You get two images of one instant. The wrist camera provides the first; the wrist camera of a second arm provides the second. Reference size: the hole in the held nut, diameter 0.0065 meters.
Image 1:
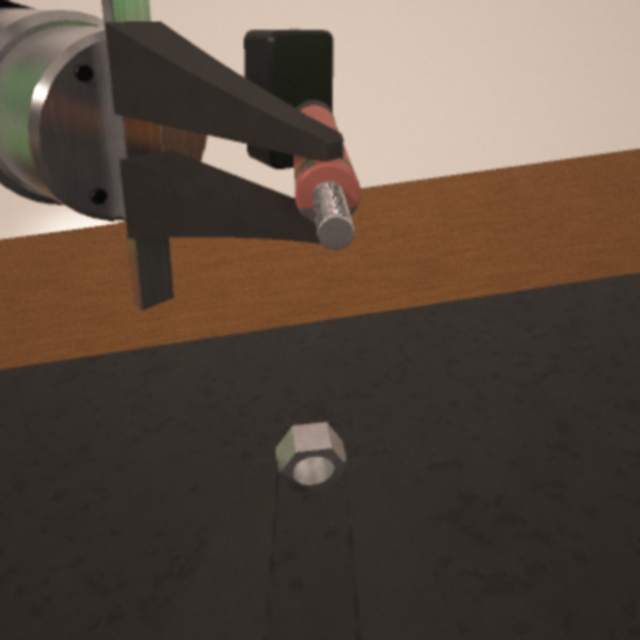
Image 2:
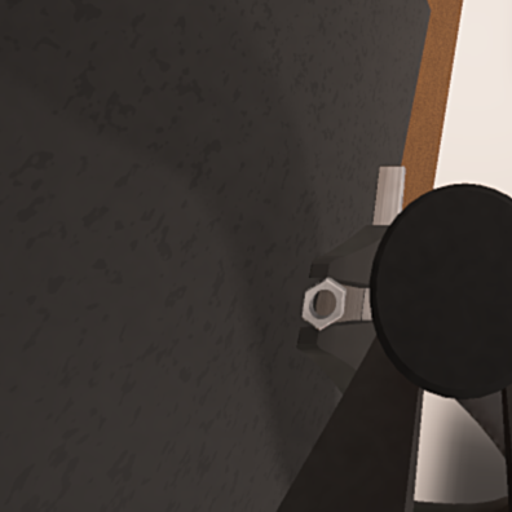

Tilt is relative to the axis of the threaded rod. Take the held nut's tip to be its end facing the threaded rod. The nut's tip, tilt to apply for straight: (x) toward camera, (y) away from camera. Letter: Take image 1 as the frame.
y

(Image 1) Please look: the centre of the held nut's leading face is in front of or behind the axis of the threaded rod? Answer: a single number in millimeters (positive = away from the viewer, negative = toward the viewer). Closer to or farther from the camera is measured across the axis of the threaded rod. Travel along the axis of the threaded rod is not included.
34.4

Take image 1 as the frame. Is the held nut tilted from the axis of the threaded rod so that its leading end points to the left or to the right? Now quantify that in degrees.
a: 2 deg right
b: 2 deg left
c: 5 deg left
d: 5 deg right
c

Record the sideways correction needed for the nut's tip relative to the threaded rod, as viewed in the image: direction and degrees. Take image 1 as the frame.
Right, 5°
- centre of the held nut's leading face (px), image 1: (309, 443)
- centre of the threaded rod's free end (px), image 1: (336, 233)
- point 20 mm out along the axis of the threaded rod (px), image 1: (349, 297)
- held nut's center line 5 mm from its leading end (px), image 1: (313, 470)
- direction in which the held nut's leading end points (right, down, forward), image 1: [-0.13, -0.44, 0.89]
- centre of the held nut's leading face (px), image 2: (322, 304)
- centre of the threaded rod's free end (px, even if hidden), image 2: (464, 284)
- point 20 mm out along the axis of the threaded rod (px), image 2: (464, 284)
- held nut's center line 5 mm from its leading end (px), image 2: (325, 301)
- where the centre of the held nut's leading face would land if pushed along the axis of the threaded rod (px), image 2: (315, 305)
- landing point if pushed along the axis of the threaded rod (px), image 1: (307, 418)

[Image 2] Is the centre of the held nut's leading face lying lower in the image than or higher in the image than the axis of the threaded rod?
lower

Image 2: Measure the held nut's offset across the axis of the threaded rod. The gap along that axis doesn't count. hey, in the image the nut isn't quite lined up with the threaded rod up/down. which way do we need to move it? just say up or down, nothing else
up
